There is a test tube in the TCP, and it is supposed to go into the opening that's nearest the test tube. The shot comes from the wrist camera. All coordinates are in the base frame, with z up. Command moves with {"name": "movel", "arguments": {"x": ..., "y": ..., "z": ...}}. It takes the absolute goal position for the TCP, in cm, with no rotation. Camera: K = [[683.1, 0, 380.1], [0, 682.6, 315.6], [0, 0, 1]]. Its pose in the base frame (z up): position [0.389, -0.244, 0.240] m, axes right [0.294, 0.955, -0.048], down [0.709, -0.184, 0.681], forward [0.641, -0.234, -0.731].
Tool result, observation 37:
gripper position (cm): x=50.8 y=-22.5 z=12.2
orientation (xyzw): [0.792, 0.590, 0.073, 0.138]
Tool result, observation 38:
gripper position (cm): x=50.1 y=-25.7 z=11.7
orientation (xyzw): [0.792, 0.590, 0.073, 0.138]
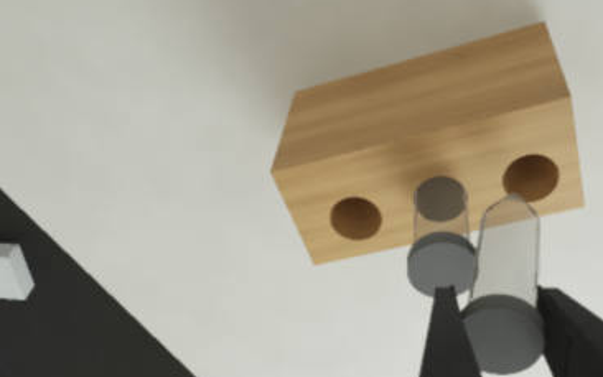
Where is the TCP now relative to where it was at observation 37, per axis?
x=-0.7 y=-3.2 z=-0.5
